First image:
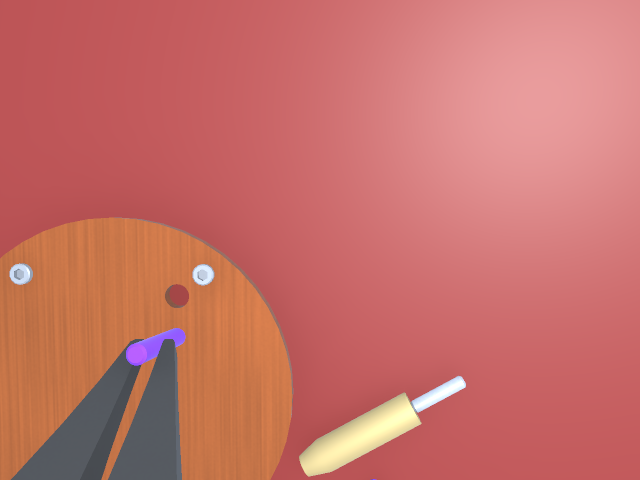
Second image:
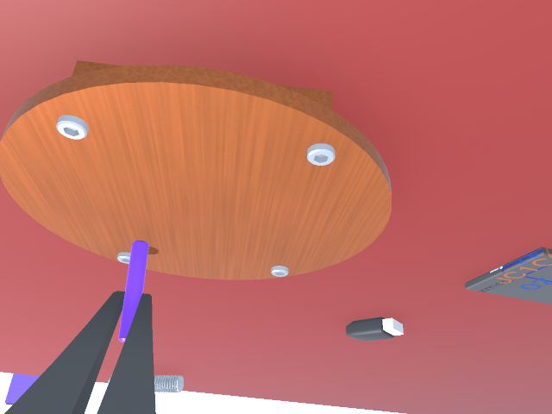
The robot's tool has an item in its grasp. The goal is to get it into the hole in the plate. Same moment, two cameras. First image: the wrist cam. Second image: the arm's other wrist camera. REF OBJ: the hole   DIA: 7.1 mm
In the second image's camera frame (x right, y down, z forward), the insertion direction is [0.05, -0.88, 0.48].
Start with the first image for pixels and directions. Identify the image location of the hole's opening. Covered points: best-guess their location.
x=177, y=296
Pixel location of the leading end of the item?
x=177, y=336
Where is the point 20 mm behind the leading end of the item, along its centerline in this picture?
x=151, y=347
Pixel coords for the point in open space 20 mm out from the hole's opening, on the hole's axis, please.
x=155, y=307
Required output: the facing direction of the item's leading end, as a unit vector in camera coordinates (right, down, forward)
[0.06, 0.02, 1.00]
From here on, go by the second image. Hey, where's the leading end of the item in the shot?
x=140, y=242
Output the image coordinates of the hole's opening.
x=148, y=250
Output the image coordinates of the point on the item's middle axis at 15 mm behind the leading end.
x=134, y=289
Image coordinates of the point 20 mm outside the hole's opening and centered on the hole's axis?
x=137, y=307
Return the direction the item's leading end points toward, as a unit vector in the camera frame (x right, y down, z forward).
[0.01, -0.92, 0.40]
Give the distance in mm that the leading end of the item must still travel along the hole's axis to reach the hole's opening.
2 mm
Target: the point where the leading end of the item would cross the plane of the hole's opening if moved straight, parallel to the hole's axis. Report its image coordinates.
x=142, y=235
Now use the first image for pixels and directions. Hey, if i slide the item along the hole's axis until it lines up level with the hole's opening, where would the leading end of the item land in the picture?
x=179, y=334
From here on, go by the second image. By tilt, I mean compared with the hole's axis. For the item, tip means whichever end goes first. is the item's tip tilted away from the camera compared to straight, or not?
no
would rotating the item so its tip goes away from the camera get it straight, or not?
yes
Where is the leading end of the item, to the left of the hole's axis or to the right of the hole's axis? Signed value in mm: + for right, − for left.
-3
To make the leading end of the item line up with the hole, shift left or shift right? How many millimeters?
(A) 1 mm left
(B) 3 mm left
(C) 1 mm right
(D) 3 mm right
D
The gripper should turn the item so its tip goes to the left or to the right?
So the tip goes to the right.
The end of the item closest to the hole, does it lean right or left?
It leans left.
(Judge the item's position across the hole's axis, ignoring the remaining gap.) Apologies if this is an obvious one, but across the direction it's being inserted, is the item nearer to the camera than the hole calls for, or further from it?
nearer
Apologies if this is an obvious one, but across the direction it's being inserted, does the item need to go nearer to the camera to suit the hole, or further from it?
further
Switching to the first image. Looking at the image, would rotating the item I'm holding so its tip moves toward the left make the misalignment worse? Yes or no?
No
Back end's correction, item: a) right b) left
a
